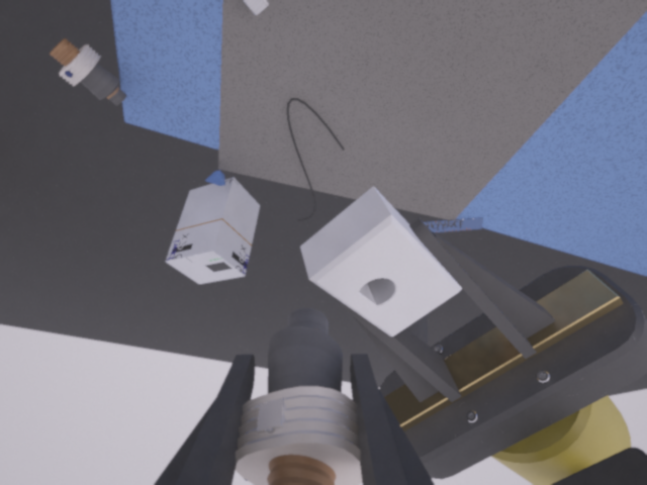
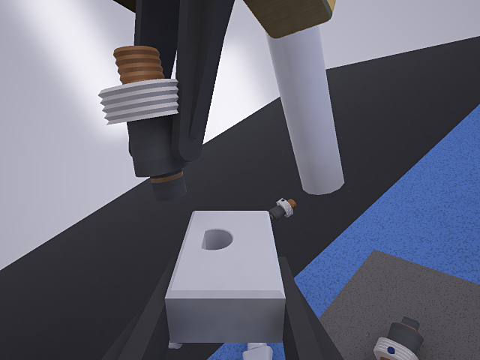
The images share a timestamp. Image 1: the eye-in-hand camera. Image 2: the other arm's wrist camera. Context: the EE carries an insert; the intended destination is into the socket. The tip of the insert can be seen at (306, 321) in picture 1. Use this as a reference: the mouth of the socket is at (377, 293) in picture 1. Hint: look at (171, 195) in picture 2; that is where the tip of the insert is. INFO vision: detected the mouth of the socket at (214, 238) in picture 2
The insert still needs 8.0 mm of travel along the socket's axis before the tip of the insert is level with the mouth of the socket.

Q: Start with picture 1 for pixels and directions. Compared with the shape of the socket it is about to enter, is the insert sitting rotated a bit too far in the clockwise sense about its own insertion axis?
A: Yes
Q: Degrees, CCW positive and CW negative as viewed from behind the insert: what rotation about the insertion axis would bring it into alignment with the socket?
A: 15°
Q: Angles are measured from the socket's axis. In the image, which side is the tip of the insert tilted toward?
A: Right
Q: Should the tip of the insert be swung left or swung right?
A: It should be swung left.
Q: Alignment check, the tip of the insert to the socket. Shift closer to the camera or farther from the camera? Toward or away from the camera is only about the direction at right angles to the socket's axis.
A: farther
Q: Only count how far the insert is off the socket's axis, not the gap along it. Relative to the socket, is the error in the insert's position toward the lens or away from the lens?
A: Toward the lens
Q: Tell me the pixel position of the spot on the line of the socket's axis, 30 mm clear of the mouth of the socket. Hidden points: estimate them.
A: (412, 372)
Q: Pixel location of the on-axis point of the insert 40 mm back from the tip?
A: (303, 466)
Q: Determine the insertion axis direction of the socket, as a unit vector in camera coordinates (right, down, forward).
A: [-0.21, -0.61, 0.77]
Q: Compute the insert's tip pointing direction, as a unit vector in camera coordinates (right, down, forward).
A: [-0.01, -0.63, 0.77]
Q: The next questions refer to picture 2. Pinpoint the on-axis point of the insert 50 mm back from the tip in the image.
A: (138, 59)
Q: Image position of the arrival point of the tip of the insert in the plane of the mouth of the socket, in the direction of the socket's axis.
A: (172, 214)
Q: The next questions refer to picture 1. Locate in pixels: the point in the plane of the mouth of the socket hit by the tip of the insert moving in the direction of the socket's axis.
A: (302, 301)
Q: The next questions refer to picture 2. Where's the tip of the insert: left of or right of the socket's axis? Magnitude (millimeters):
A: left, 14.3 mm
